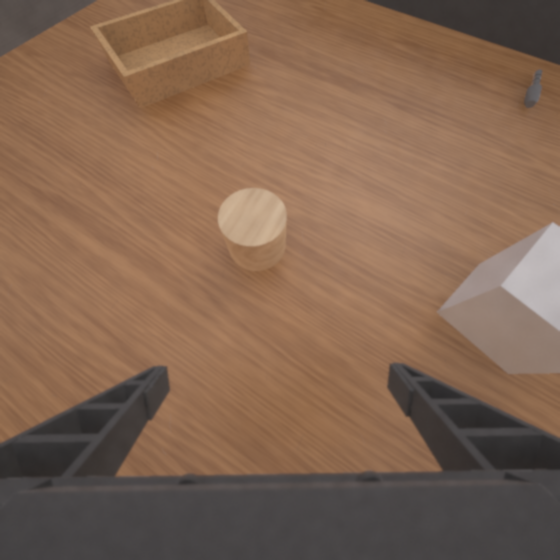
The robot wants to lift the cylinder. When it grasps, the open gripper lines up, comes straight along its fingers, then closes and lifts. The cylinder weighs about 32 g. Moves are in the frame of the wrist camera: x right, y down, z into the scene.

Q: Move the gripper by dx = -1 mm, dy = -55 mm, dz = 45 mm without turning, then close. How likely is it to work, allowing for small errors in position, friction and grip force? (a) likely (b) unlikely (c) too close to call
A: b

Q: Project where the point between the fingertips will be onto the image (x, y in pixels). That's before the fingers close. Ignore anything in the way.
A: [277, 254]

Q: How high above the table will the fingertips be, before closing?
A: 37 mm

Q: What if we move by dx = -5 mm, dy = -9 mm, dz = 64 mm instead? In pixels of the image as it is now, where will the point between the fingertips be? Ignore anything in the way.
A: [271, 325]
